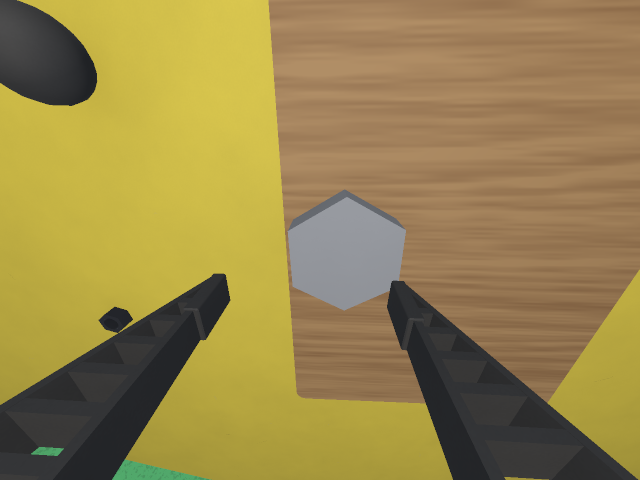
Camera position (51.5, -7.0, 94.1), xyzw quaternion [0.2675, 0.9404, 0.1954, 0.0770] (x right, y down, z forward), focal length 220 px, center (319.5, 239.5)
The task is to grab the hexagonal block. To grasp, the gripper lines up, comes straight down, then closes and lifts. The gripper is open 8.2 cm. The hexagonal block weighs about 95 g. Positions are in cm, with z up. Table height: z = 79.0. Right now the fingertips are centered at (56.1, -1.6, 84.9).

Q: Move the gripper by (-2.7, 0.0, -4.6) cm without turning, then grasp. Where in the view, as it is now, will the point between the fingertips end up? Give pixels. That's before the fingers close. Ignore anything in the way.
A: (346, 231)

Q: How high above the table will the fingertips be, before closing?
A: 1.3 cm

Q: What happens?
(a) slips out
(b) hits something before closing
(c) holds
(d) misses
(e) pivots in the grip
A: c

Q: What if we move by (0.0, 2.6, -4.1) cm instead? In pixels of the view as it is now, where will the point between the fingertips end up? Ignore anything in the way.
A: (332, 280)

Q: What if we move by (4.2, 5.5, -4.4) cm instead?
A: (307, 326)

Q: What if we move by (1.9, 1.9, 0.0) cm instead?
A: (298, 328)

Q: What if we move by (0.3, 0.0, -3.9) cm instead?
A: (309, 256)
